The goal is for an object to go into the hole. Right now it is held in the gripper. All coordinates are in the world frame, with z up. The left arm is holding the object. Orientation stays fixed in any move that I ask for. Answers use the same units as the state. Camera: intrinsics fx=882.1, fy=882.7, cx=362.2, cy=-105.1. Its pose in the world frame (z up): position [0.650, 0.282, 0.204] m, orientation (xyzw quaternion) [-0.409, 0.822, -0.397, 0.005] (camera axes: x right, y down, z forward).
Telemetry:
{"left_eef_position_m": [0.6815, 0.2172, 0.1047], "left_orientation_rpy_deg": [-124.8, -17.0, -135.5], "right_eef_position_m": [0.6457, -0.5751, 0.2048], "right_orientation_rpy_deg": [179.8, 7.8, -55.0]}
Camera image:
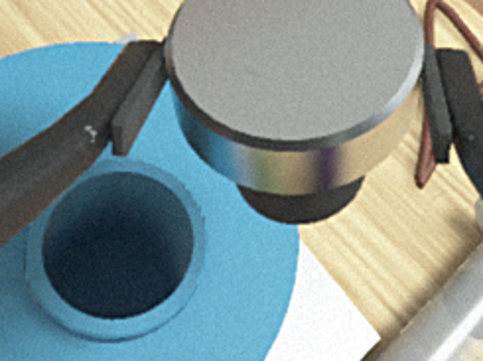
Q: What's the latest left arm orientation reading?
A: [-124.8, -17.0, -135.5]
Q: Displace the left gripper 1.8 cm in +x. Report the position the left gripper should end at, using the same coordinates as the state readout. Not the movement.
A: [0.6995, 0.2172, 0.1047]
